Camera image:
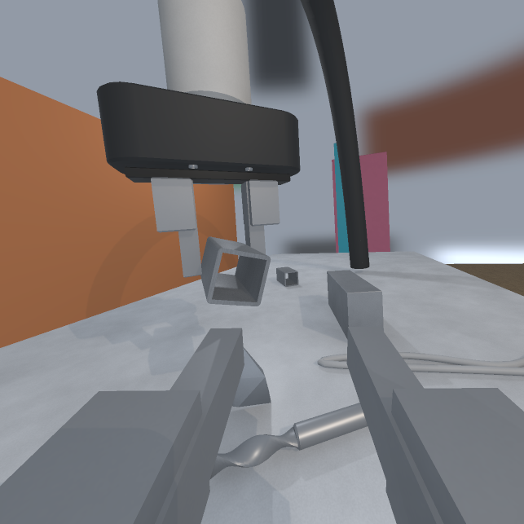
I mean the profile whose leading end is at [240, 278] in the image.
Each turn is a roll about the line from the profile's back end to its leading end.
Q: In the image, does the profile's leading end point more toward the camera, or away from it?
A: Toward
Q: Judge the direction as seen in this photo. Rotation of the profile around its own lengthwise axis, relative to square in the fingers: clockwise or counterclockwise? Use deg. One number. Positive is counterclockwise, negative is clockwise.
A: -17
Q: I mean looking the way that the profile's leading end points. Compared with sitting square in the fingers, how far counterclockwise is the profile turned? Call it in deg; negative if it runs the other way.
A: 17
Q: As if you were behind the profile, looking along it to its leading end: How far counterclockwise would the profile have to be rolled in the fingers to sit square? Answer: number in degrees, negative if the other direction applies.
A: -17
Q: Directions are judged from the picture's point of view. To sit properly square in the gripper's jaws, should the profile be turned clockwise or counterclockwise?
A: Counterclockwise
